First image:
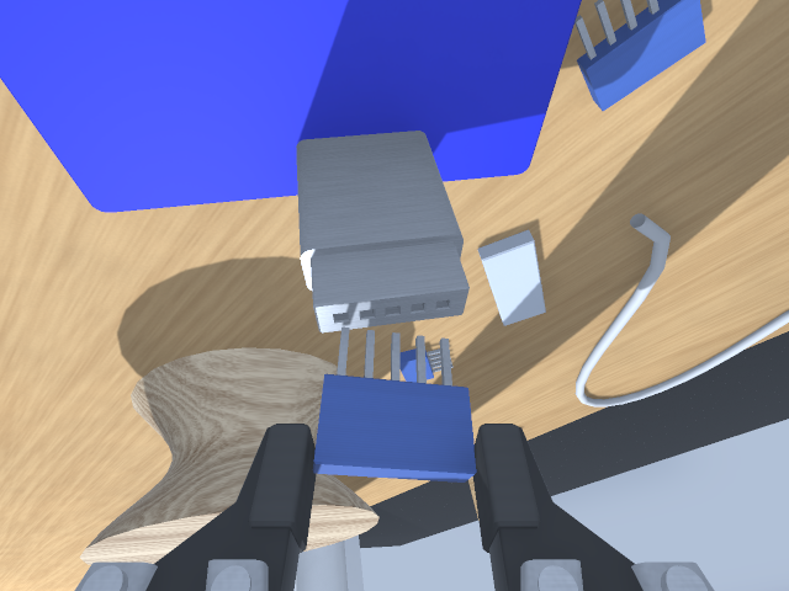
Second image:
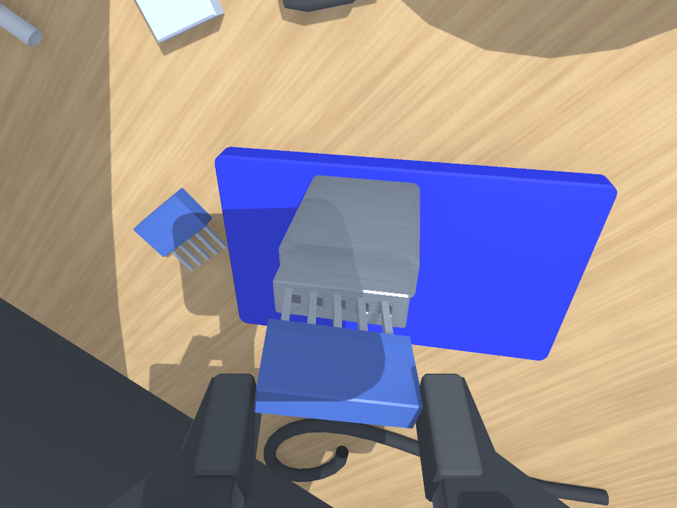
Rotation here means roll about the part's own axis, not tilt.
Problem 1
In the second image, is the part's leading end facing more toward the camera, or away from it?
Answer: Away

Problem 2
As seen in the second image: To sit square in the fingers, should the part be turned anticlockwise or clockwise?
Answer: Anticlockwise

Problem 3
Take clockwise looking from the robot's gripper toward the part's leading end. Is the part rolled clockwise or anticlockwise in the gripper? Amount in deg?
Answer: 11° clockwise

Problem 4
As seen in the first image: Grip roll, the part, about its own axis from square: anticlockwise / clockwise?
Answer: Clockwise

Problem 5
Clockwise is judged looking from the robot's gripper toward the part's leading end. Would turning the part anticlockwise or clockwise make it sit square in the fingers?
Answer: Anticlockwise
